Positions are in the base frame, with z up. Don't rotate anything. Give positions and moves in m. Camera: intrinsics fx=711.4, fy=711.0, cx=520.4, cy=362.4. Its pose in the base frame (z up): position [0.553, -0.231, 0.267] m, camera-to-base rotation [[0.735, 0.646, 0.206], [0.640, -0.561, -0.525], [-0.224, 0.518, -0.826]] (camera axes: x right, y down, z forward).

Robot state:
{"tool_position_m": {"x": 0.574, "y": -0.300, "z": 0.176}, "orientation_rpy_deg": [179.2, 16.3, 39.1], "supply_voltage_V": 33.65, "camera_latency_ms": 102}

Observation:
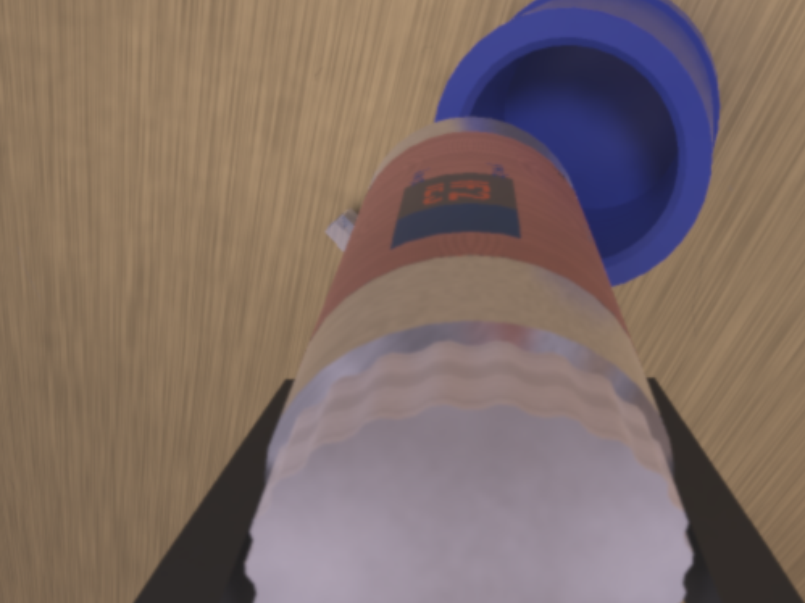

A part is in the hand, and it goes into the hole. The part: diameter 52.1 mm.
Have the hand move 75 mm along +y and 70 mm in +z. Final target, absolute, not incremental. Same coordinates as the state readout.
{"x": 0.574, "y": -0.225, "z": 0.246}

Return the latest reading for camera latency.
102 ms
